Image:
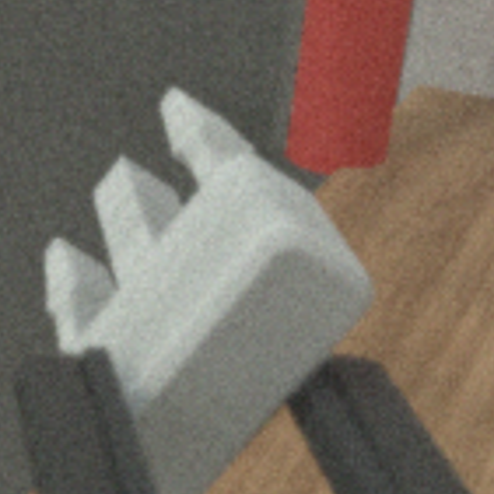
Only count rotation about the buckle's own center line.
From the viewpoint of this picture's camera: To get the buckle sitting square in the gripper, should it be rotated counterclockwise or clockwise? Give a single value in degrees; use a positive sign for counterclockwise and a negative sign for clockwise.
32
